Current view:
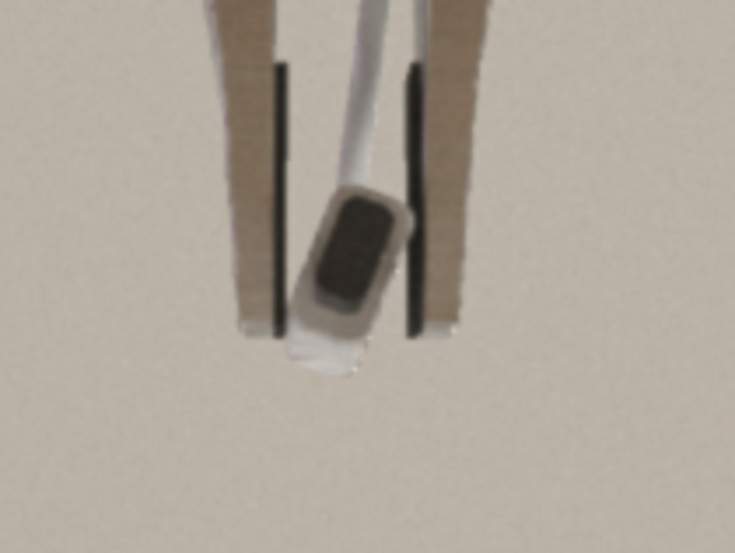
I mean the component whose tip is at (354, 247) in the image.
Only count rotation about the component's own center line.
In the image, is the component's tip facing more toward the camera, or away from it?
toward

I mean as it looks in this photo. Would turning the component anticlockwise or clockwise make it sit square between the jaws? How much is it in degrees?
anticlockwise, 21°

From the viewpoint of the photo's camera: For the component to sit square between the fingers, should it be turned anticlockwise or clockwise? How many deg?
anticlockwise, 21°

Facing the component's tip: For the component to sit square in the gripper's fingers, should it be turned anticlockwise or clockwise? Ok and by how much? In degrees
anticlockwise, 21°
